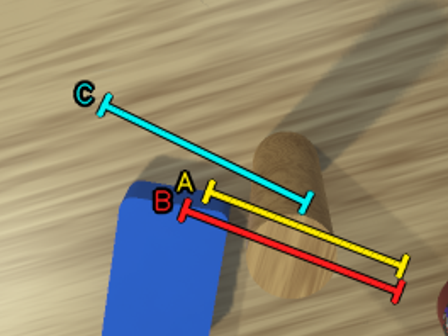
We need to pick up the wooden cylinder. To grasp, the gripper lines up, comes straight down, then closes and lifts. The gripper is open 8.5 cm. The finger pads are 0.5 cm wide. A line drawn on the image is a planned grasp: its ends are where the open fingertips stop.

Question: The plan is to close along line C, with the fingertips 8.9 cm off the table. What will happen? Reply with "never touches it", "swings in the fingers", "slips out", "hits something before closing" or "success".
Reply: hits something before closing
